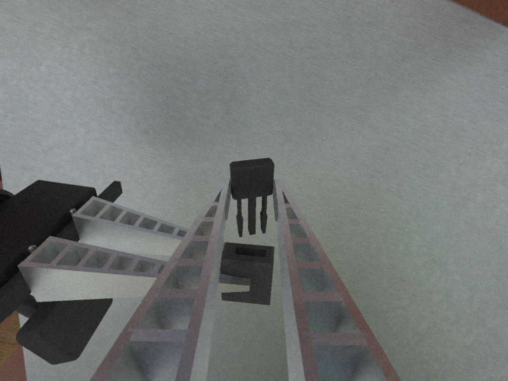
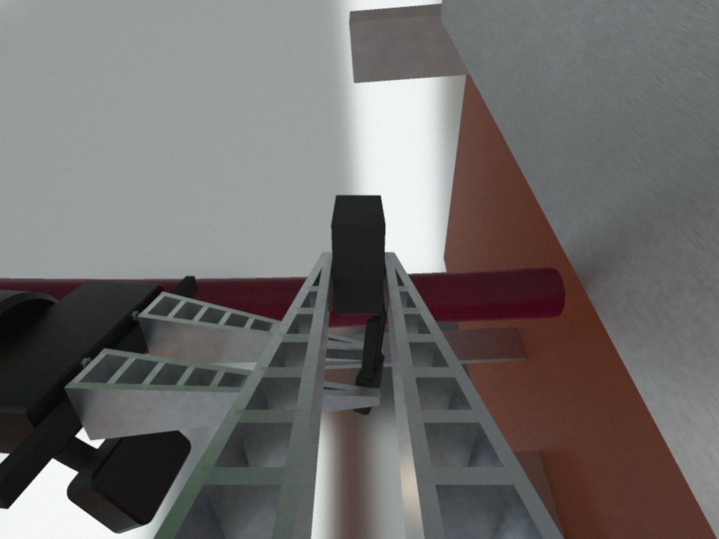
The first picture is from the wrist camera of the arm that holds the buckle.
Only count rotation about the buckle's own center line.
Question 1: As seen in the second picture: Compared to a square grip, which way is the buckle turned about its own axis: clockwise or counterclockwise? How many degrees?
clockwise, 13.2°
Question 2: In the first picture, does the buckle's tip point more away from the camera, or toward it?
away
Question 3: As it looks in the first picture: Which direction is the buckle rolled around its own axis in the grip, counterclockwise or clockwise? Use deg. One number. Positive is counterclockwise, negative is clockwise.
13.2
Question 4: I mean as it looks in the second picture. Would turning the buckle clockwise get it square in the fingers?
no
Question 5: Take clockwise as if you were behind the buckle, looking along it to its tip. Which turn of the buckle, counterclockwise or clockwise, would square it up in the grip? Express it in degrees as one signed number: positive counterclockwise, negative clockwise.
-13.2
